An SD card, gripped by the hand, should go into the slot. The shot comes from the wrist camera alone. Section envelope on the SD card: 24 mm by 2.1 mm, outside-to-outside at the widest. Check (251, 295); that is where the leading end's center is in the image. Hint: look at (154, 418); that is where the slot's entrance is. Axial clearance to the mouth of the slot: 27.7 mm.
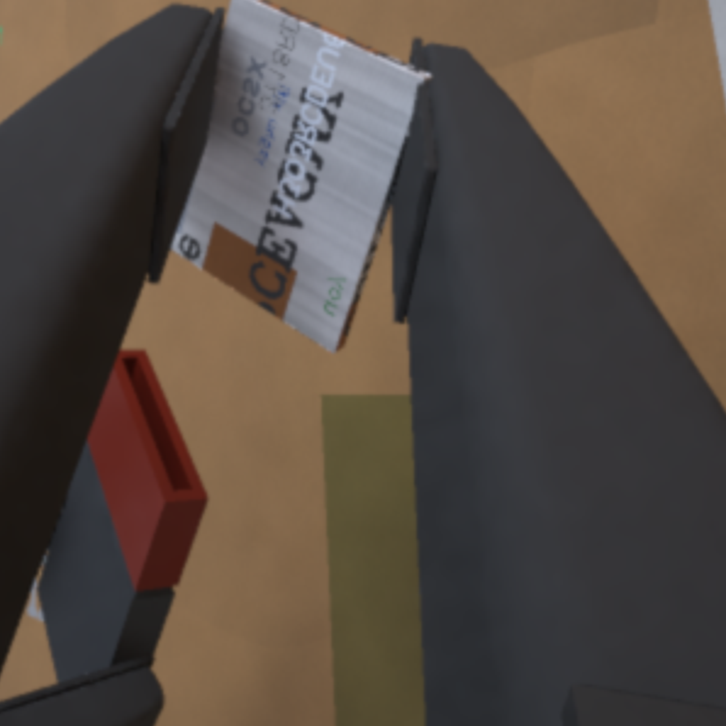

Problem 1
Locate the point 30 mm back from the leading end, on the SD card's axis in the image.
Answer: (323, 48)

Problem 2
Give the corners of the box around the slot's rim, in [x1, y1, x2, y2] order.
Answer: [121, 357, 192, 490]

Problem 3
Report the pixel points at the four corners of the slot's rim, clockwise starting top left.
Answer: (121, 357), (137, 357), (192, 489), (173, 490)

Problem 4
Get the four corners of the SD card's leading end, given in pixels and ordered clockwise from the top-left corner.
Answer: (166, 247), (178, 243), (343, 348), (333, 355)

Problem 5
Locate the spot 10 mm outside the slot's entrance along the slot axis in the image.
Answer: (174, 355)

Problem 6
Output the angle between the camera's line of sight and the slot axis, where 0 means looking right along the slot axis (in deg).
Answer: 52°

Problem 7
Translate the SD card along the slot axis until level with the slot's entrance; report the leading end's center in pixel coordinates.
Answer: (185, 489)

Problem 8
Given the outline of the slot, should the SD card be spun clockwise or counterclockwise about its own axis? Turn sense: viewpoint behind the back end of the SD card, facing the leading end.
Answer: clockwise

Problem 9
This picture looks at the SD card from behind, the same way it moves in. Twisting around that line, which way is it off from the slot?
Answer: Counterclockwise.

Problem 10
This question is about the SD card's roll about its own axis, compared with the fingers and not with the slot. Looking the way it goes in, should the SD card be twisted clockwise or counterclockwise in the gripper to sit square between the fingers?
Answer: It should be twisted counterclockwise in the gripper.

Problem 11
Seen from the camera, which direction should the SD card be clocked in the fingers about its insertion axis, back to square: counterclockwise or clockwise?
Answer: counterclockwise

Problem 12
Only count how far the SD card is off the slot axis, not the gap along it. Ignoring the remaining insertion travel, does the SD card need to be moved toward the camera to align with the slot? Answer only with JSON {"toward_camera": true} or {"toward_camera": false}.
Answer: {"toward_camera": false}

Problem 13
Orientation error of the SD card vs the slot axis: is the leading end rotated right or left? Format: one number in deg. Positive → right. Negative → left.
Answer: 2

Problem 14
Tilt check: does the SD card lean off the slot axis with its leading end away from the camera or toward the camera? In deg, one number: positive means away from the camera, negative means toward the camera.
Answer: 0

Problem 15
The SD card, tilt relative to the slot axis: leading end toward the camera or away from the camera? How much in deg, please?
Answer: 0°
